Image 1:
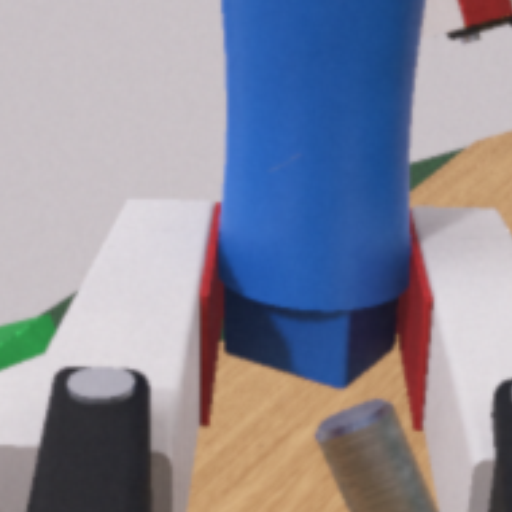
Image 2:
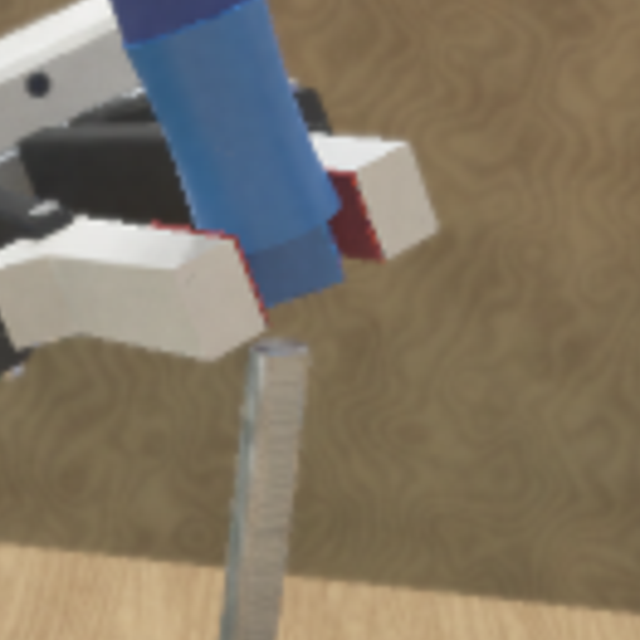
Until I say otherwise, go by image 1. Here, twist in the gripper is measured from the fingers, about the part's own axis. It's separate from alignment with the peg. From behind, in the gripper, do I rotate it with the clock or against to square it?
against

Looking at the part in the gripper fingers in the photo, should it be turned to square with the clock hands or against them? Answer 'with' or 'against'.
against

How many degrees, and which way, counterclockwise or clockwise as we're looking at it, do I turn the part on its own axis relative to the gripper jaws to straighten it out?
31 degrees counterclockwise

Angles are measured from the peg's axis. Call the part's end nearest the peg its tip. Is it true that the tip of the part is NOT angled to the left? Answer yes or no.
no

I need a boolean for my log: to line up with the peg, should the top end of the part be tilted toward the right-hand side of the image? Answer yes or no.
no

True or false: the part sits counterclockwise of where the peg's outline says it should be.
False.

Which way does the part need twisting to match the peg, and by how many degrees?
Counterclockwise, 31°

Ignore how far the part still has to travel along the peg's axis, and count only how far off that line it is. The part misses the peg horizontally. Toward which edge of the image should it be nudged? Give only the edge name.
right

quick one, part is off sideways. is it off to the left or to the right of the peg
to the left

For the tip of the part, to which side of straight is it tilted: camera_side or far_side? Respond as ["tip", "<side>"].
["tip", "far_side"]
